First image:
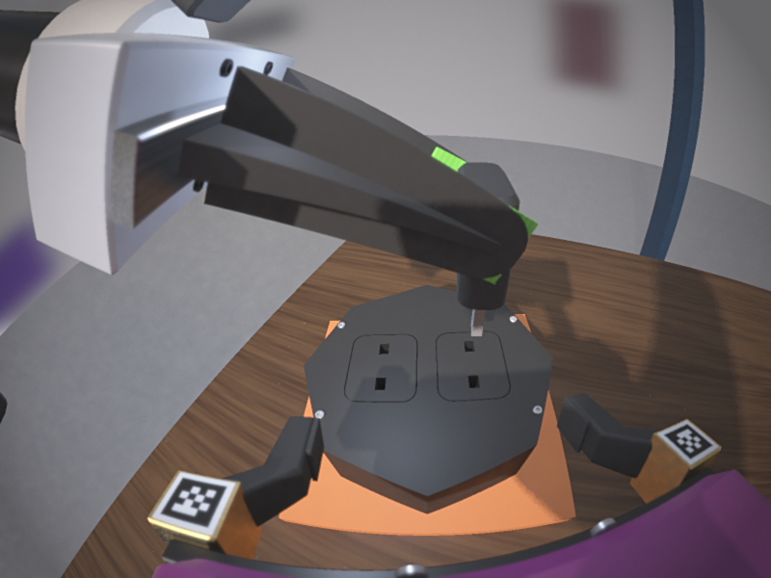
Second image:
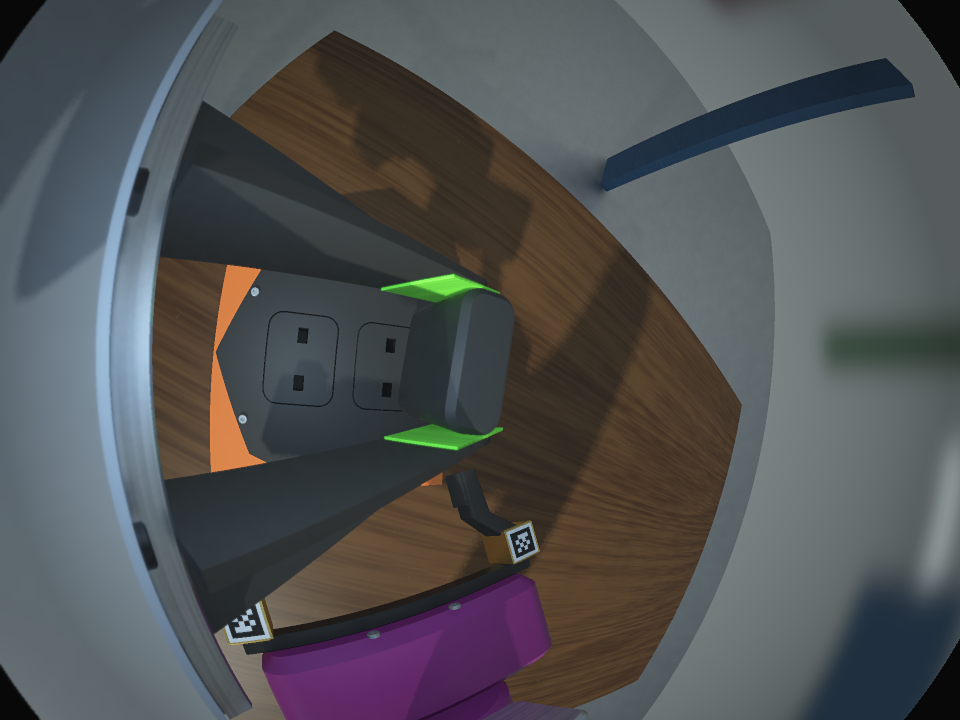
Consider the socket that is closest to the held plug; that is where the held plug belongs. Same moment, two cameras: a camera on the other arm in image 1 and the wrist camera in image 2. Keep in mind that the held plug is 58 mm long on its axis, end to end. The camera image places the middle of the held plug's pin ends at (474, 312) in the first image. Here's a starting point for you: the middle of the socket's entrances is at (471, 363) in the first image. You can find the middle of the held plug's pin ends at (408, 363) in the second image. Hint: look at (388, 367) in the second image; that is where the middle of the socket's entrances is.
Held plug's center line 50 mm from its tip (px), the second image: (469, 361)
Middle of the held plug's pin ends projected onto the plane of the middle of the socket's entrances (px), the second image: (387, 363)
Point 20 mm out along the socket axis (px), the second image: (400, 367)
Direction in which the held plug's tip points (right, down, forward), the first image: [0.10, 0.79, 0.61]
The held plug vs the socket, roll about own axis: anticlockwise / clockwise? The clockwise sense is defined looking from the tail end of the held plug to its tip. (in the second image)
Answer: Clockwise
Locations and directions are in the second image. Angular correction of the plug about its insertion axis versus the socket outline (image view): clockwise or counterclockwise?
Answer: counterclockwise
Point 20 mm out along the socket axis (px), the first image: (475, 335)
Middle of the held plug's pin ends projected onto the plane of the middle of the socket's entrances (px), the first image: (469, 360)
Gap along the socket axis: 32 mm
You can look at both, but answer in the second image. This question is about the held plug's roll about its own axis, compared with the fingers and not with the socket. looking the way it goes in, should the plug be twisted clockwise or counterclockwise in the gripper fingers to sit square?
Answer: counterclockwise
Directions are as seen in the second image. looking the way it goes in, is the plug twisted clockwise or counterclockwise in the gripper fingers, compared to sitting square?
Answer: clockwise
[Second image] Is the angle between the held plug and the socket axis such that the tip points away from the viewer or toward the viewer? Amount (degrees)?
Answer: Toward, 1 degree
